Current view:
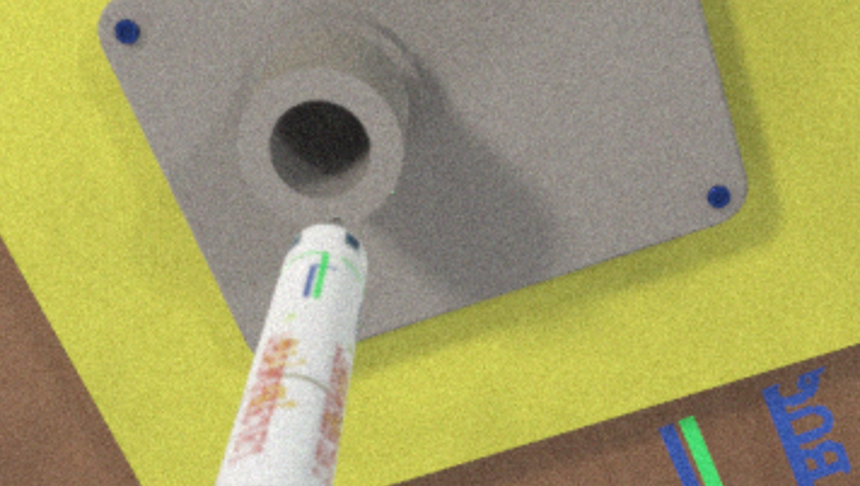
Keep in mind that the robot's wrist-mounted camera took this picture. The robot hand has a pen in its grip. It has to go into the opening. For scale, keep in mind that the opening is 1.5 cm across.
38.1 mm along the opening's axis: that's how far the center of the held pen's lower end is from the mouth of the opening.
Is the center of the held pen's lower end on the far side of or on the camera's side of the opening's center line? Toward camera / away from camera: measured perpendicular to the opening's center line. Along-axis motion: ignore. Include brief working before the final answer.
Leading end at [336, 220], opening at [320, 150]
Gap along the axis ≈ 38.1 mm
Pushed straight in, it lands at [359, 125]
Its miss has a component of 35.4 px towards the camera
Scale that way ≈ 6.6 px/mm
Offset = 35.4 / 6.6 = 5.4 mm
=> Camera's side
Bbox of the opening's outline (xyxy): [269, 100, 371, 198]
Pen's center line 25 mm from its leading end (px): [315, 311]
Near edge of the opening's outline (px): [332, 102]
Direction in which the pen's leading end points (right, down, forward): [0.01, -0.47, 0.88]
